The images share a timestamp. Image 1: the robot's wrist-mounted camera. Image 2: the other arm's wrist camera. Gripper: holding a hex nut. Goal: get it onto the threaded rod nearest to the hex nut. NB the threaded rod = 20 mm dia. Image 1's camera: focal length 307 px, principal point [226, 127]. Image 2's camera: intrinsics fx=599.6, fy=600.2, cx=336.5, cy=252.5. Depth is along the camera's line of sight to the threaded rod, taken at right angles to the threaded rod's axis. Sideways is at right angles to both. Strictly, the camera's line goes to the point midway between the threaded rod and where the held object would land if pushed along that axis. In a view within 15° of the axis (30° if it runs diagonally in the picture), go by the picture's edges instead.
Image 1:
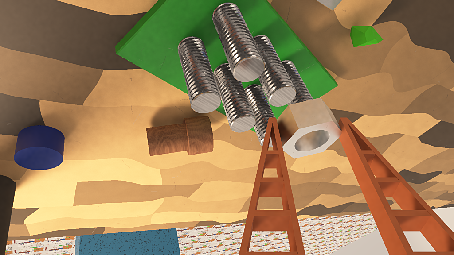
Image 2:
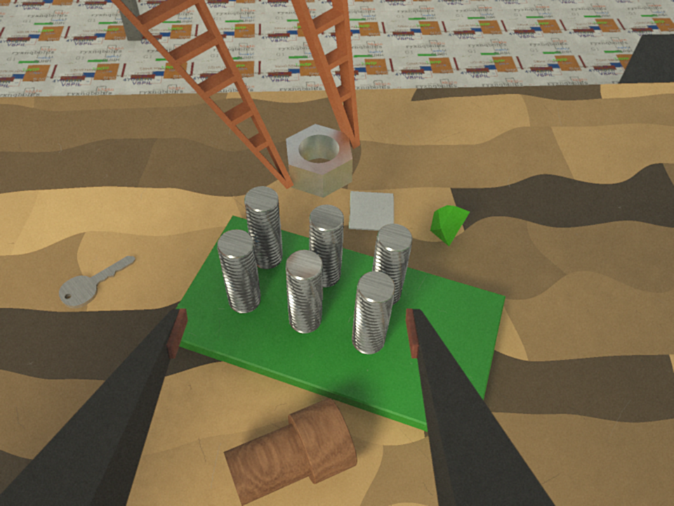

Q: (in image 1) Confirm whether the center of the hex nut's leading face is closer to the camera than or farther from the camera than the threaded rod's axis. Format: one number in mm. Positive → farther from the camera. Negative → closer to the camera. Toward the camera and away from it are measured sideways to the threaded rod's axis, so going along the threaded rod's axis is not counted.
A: -8.5
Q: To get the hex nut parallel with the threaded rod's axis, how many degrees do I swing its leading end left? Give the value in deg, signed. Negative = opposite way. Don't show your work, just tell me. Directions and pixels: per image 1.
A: 2
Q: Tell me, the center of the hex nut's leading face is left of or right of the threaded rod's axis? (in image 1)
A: Right
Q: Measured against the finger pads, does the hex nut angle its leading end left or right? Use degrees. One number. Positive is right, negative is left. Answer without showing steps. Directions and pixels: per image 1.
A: -12
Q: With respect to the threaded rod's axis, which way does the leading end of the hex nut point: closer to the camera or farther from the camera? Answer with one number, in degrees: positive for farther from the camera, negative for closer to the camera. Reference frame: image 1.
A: 1
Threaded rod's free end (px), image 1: [282, 97]
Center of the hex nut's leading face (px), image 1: [301, 118]
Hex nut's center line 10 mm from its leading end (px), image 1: [307, 131]
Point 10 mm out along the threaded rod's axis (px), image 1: [288, 108]
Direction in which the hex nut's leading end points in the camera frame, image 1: [-0.21, -0.79, 0.58]
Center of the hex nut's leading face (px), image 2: [319, 172]
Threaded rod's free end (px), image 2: [326, 216]
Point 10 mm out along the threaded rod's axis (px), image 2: [327, 204]
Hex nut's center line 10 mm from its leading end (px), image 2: [319, 158]
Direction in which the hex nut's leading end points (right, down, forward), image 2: [0.00, 0.59, 0.81]
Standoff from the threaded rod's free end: 25.9 mm
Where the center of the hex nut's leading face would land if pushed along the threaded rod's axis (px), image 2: [319, 204]
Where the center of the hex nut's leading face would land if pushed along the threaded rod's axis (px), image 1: [286, 87]
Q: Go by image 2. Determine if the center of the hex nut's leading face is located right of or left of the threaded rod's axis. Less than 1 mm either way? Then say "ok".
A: Left
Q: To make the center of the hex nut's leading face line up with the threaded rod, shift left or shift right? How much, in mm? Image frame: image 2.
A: 4.3 mm right
